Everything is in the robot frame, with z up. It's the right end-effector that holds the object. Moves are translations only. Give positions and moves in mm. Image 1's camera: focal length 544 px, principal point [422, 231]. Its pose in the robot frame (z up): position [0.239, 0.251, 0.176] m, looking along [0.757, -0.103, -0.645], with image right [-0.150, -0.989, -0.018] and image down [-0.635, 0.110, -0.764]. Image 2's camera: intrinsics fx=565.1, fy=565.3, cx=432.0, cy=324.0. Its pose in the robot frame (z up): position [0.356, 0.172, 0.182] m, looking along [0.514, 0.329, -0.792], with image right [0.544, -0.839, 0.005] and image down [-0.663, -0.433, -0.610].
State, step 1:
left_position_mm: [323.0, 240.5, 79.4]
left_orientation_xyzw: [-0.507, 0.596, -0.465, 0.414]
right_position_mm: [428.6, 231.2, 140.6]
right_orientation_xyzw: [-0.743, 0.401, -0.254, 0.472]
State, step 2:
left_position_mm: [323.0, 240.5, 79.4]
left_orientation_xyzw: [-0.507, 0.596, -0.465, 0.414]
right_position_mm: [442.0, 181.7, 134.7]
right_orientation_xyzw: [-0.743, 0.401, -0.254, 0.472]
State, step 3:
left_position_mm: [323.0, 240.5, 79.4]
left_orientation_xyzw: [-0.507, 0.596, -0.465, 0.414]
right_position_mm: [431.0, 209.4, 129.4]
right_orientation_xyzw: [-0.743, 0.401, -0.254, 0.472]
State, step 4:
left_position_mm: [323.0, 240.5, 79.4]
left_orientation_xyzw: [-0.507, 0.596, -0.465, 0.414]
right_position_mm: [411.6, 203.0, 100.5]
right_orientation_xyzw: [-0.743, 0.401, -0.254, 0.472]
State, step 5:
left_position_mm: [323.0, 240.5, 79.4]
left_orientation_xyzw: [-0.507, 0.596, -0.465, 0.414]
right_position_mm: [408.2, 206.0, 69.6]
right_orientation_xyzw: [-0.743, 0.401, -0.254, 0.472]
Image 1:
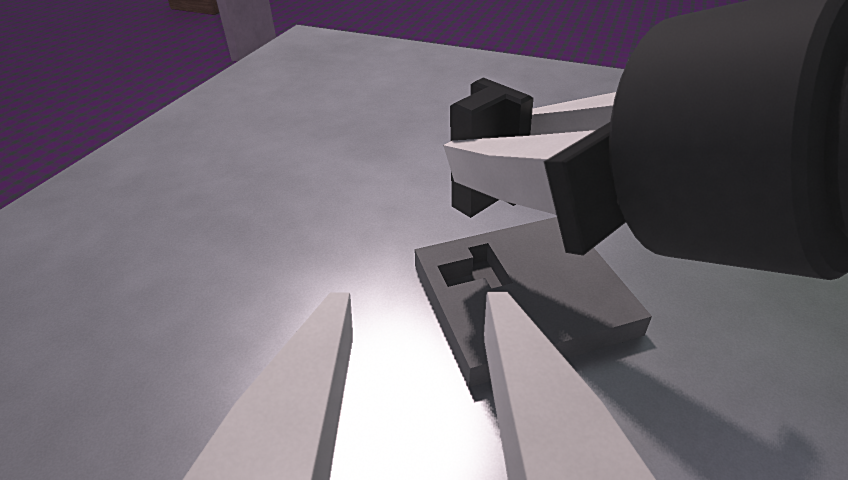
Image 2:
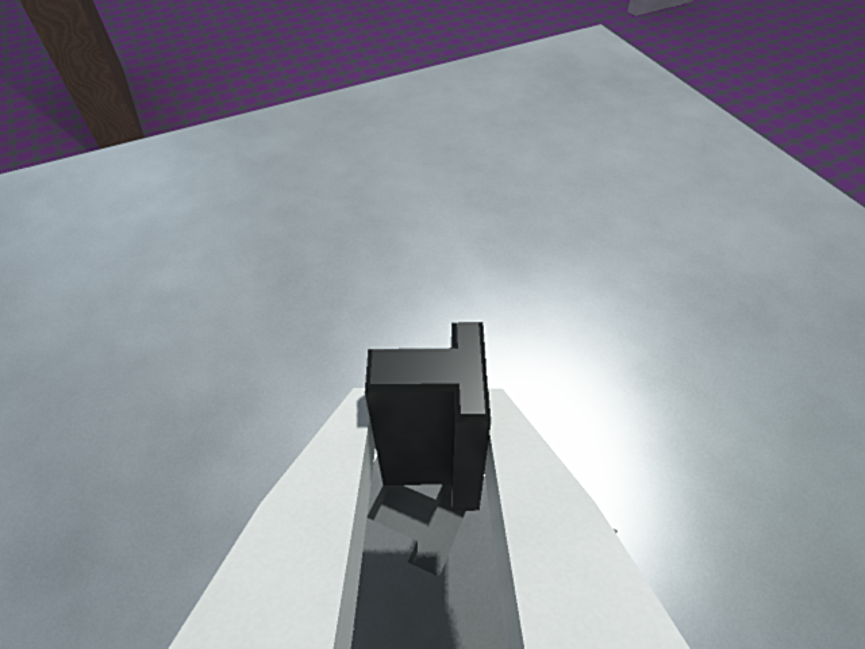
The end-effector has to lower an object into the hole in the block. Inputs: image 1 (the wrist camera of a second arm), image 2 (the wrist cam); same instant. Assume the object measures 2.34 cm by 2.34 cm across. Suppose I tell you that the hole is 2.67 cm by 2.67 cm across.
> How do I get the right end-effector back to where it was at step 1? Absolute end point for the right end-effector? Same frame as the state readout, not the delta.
[428.6, 231.2, 140.6]

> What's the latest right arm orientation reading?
[-0.743, 0.401, -0.254, 0.472]

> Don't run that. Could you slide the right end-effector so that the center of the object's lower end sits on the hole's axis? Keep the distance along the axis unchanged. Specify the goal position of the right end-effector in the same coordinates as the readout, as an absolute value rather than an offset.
[405.6, 209.4, 69.6]

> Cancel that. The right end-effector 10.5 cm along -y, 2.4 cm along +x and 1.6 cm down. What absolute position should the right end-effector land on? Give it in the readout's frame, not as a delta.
[432.2, 101.0, 53.6]
